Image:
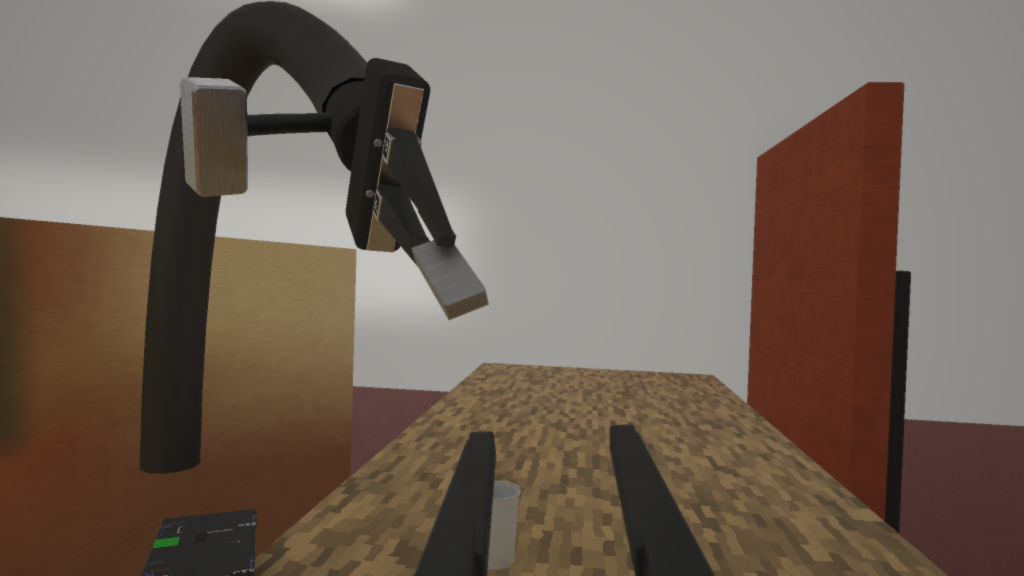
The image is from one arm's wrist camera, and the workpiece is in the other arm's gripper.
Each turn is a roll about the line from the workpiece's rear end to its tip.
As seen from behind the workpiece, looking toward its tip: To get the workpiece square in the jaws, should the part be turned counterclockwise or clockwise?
counterclockwise
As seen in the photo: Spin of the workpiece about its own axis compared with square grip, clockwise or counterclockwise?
counterclockwise
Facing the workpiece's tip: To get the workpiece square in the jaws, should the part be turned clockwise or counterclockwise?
clockwise
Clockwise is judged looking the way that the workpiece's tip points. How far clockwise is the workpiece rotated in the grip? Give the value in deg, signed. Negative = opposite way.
26
